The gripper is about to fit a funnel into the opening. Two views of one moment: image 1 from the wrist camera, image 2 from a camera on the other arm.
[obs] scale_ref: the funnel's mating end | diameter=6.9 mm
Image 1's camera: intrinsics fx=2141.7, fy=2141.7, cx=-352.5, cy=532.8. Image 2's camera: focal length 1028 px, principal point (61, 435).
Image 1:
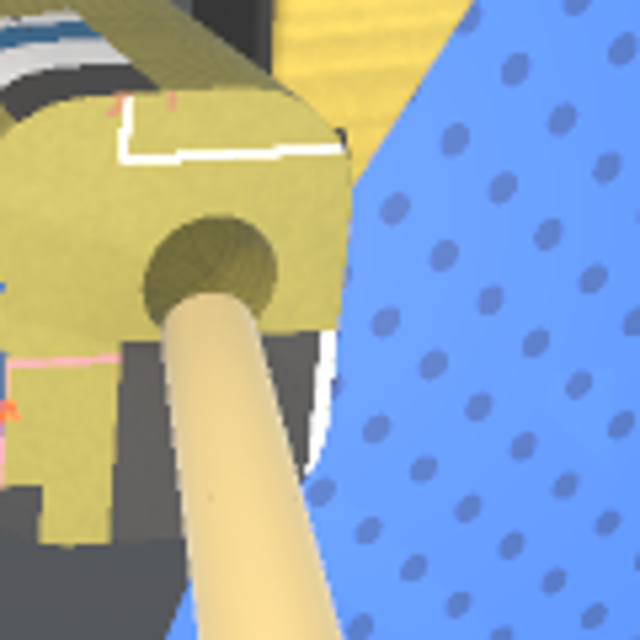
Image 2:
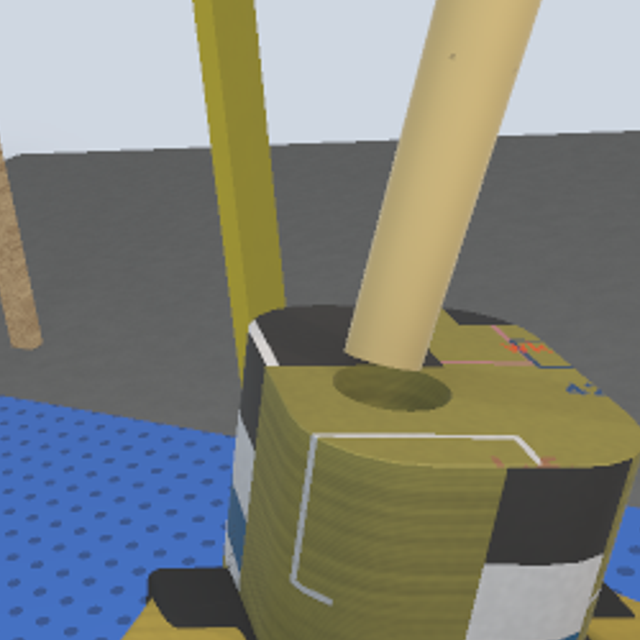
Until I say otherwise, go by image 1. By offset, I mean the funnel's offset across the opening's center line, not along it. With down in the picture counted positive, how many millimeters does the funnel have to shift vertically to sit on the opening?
-3 mm
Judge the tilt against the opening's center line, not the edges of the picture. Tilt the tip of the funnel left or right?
Left
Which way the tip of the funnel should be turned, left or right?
It should be turned to the left.
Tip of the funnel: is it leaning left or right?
Right.
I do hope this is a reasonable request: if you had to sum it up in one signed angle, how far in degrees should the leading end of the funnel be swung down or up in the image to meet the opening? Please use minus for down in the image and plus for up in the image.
-10.3°
